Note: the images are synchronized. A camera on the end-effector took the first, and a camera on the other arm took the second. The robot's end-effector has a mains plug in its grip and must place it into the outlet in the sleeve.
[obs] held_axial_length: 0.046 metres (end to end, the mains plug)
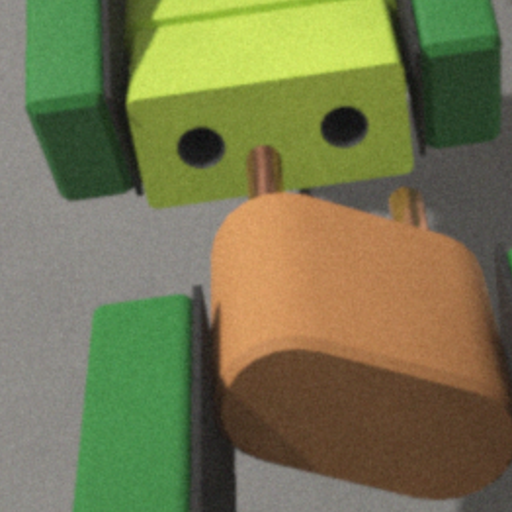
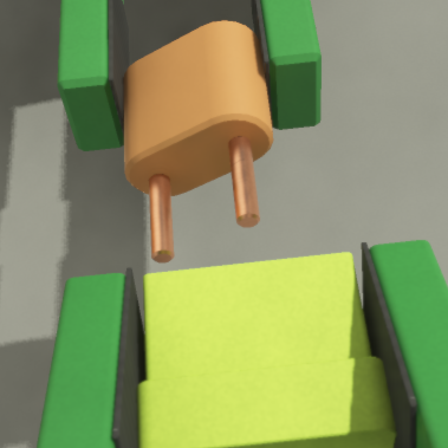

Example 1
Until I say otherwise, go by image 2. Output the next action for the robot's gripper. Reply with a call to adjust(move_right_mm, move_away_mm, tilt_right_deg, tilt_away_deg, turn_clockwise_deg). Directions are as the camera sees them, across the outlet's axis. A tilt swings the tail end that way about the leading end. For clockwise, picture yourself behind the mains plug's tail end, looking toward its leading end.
adjust(7.3, -0.8, 0, 0, -28)
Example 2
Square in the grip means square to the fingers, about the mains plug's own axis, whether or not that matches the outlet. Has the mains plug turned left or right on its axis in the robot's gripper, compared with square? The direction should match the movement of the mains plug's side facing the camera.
Left
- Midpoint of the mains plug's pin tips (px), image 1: [335, 178]
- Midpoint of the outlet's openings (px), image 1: [272, 137]
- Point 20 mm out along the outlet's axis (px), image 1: [279, 222]
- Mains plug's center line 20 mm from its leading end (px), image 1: [348, 273]
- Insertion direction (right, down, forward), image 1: [-0.05, -0.51, 0.86]
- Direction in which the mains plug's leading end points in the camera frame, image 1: [-0.05, -0.51, 0.86]
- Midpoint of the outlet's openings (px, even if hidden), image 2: [249, 287]
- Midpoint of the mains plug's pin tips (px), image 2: [204, 240]
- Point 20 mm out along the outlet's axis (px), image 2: [239, 196]
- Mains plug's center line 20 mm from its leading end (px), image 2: [198, 156]
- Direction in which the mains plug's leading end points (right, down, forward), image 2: [0.08, 0.80, -0.59]
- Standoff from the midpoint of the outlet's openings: 11 mm
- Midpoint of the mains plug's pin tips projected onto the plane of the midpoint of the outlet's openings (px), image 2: [208, 293]
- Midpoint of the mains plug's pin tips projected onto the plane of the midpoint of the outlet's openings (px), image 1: [328, 133]
